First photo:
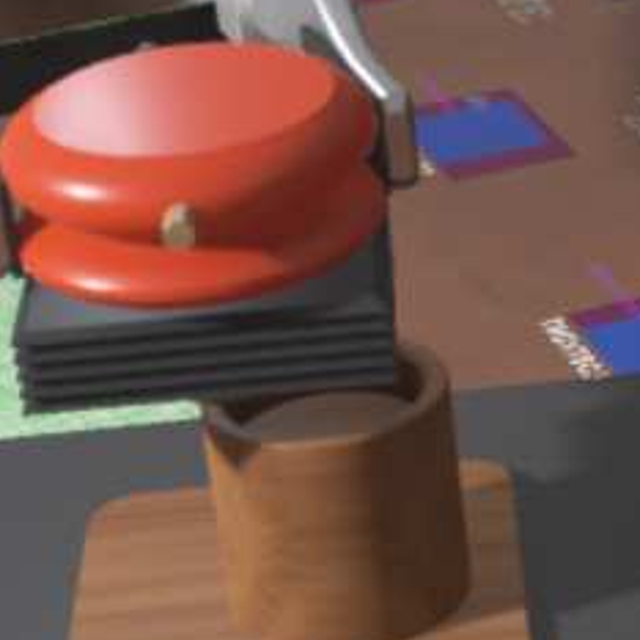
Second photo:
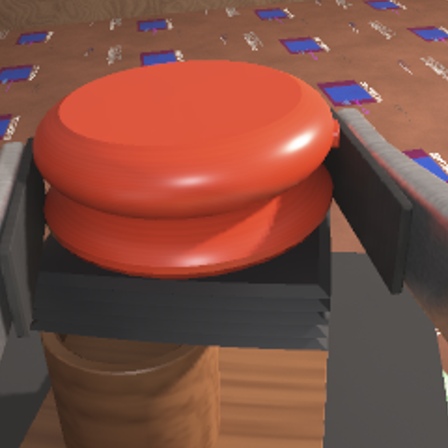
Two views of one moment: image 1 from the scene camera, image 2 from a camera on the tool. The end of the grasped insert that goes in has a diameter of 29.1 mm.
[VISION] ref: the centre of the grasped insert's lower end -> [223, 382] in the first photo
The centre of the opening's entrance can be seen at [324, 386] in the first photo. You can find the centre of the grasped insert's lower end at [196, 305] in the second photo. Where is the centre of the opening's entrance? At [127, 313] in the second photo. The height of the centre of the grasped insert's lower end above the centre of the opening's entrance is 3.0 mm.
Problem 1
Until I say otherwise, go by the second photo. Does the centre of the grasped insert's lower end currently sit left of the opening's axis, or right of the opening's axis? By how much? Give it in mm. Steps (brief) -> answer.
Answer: Tip at [196, 305], opening at [127, 313]
Gap along the axis ≈ 3.0 mm
Pushed straight in, it lands at [196, 315]
Its miss has a component of 69.0 px right
Scale that way ≈ 4.47 px/mm
Offset = 69.0 / 4.47 = 15.4 mm
Answer: 15.4 mm right
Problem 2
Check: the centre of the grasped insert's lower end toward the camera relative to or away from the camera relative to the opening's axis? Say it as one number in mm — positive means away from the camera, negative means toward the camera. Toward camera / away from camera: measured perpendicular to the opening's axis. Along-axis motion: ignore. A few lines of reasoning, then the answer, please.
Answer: The second photo: tip at [196, 305], opening at [127, 313]
The first photo: tip at [223, 382], opening at [324, 386]
Let g be the gap along the axis, d the offset away from the second photo's camera, and s the offset to the right in the second photo
s ≈ 15.4 mm
In the second photo it looks -0.3 mm out along the axis: 0.79 g + 0.61 d - 0.04 s = -0.3
In the first photo it looks 2.7 mm out along the axis: 0.9 g - 0.43 d - 0.09 s = 2.7
Solving: g = 3.0 mm, d = -3.3 mm
Answer: -3.3
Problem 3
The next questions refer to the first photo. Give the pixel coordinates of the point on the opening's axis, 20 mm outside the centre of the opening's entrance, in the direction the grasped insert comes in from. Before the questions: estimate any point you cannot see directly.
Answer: [309, 273]
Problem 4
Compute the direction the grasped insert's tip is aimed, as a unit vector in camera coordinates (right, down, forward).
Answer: [0.07, 0.89, 0.46]
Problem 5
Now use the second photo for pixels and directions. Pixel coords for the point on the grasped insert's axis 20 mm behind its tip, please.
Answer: [190, 228]
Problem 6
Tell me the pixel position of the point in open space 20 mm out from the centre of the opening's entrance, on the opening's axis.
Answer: [118, 239]
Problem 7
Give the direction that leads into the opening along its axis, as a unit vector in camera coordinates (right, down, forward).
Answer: [0.11, 0.94, 0.33]
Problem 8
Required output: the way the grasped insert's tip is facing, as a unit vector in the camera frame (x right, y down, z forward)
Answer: [0.12, 0.94, 0.32]
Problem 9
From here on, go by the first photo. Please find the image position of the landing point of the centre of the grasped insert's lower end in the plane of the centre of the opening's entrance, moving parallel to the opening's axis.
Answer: [226, 399]
